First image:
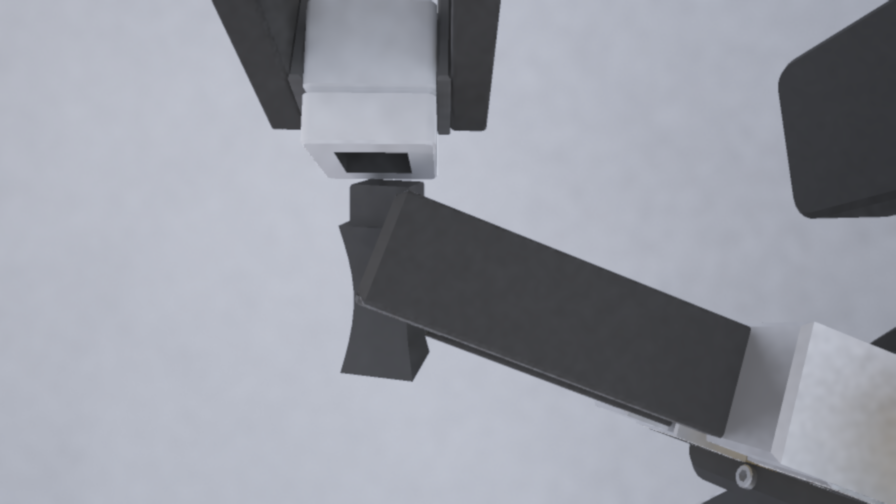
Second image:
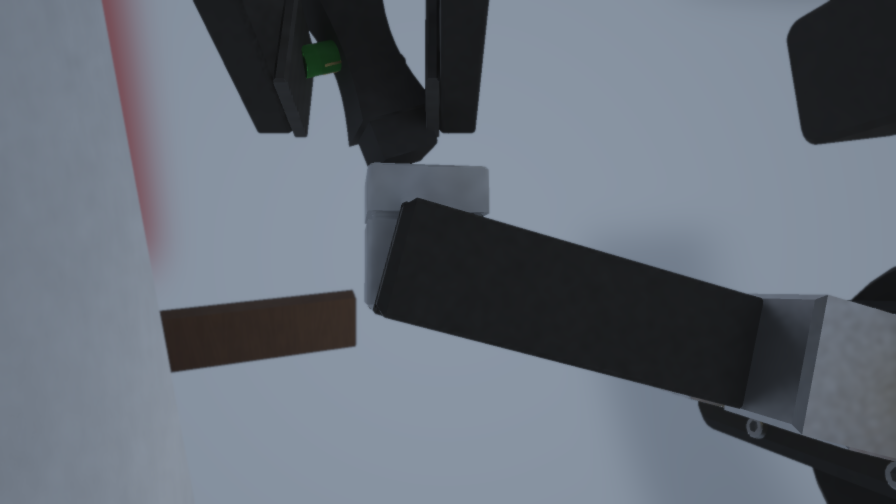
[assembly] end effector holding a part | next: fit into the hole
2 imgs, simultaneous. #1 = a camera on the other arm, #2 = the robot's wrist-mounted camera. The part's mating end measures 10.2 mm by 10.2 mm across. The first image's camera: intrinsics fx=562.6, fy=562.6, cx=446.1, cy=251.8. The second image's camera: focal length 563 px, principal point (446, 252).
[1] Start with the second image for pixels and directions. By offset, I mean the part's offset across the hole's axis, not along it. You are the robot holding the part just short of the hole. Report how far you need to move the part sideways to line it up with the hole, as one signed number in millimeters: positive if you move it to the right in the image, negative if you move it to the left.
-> +3.3 mm
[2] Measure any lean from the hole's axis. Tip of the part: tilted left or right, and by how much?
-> Right by 22°
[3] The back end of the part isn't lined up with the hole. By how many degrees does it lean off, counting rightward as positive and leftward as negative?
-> -22°
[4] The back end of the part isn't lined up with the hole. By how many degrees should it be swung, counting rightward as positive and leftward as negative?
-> +22°
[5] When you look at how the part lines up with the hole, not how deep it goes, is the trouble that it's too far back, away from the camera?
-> No
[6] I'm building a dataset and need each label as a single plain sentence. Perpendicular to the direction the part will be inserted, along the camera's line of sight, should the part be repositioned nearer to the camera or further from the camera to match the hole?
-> It should be repositioned further from the camera.
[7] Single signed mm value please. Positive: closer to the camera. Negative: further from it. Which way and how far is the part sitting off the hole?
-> 2.3
